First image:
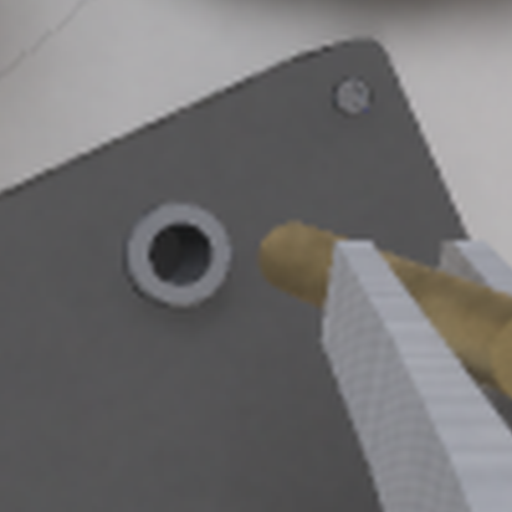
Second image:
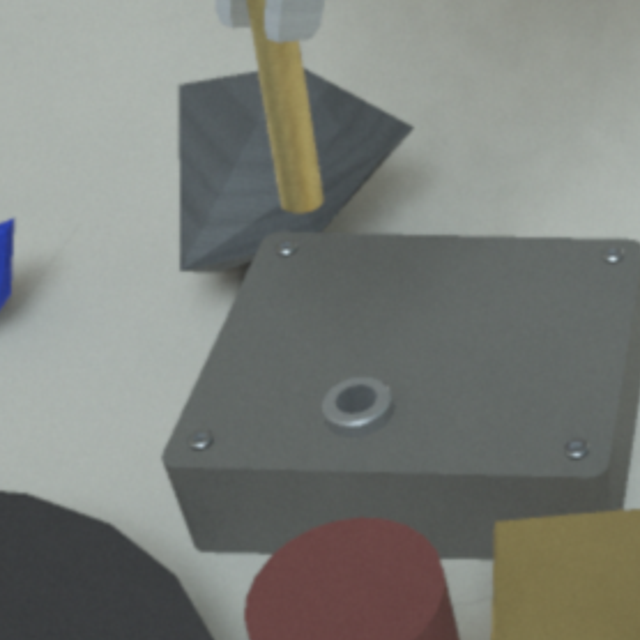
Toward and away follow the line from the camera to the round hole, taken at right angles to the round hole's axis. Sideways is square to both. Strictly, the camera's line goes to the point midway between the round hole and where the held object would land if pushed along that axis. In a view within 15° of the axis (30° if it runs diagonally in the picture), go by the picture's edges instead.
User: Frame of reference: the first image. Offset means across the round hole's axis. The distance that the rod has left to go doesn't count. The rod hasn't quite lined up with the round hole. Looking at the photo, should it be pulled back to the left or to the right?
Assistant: It should be pulled back to the left.

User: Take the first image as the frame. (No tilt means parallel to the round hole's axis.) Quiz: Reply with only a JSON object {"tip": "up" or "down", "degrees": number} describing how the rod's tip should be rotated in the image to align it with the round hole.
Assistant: {"tip": "down", "degrees": 5}
